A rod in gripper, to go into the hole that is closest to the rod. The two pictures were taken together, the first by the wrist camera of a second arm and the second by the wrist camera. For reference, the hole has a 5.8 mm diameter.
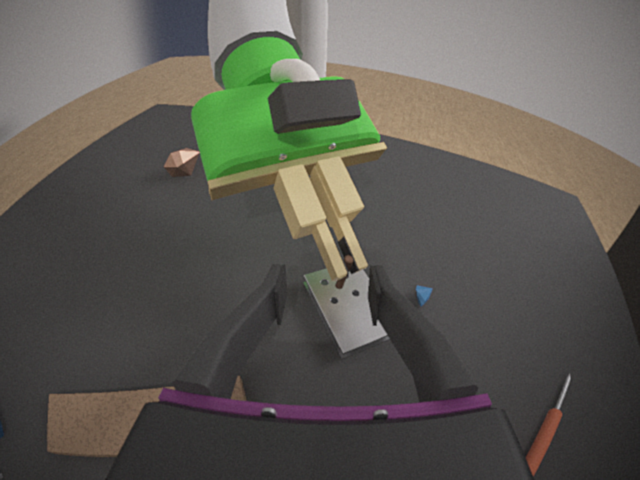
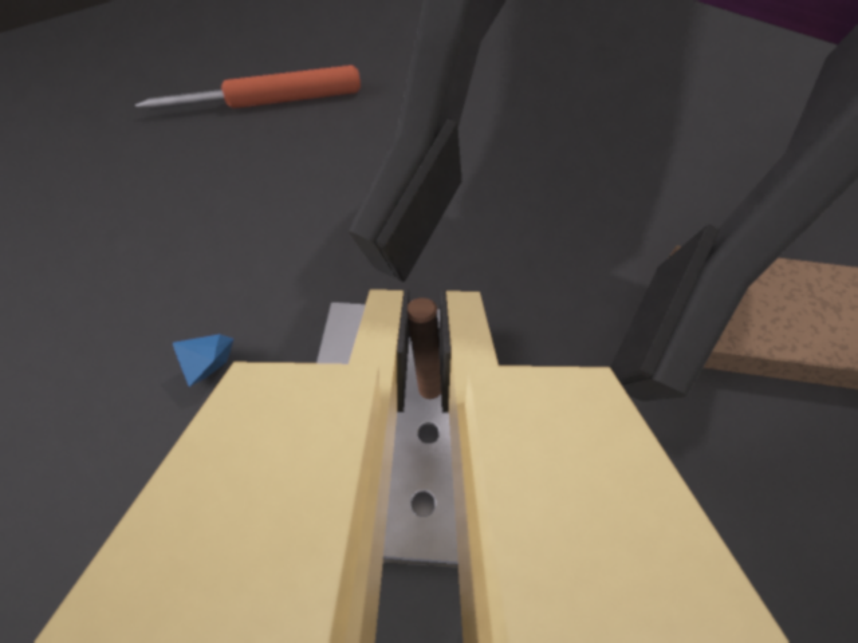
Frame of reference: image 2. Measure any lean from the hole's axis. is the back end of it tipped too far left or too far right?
left
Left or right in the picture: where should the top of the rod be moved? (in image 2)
Right
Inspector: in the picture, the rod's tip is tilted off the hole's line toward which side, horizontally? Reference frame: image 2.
Right
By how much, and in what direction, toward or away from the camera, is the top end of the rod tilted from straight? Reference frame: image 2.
4° away from the camera
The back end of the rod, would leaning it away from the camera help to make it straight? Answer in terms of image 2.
No
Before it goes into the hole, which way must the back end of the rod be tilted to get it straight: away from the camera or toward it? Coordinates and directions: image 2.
The back end must be tilted 4° toward the camera.
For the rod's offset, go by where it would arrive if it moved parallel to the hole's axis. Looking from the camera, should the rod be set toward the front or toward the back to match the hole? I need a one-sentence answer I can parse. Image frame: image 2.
It should be set toward the front.
